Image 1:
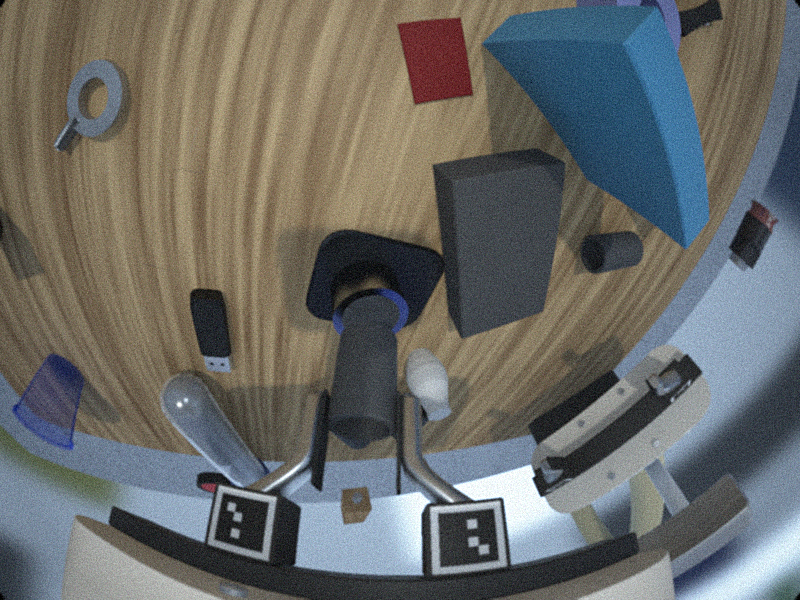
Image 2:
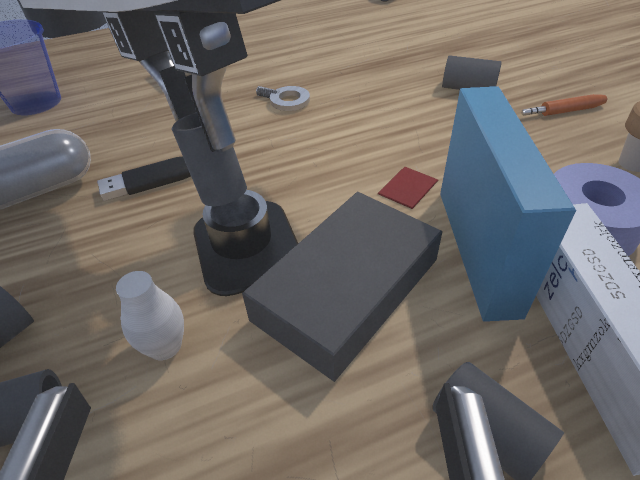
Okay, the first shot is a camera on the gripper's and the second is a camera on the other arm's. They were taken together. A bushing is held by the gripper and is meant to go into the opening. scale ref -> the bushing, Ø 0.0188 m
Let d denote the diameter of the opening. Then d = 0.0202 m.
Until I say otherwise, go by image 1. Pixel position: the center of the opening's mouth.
(371, 318)

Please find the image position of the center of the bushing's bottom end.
(368, 341)

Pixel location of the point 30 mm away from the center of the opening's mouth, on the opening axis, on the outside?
(388, 392)

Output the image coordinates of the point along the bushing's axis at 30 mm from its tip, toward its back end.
(361, 426)

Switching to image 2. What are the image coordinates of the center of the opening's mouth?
(234, 209)

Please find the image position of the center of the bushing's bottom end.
(224, 193)

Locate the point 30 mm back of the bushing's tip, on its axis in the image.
(197, 122)

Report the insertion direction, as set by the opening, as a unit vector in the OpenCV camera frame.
[0.04, 0.70, 0.71]

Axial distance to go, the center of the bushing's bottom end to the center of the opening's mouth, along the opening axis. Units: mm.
8.5 mm

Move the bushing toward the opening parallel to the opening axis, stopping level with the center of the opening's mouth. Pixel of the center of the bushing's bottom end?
(227, 208)

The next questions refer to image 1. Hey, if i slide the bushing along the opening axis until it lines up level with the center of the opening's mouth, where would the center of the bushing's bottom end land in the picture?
(364, 323)

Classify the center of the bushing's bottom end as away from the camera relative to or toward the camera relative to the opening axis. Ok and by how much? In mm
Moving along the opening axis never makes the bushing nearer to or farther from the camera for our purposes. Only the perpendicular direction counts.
Away, 1.7 mm

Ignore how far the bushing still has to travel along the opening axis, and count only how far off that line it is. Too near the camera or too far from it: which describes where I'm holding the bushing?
Too far from it.

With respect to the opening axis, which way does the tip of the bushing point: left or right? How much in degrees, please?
Right, 13°

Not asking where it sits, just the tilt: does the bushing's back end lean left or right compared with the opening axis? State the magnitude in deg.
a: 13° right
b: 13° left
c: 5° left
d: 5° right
b

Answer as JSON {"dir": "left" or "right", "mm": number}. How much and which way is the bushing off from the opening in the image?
{"dir": "left", "mm": 2.5}

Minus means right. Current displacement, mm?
2.5 mm
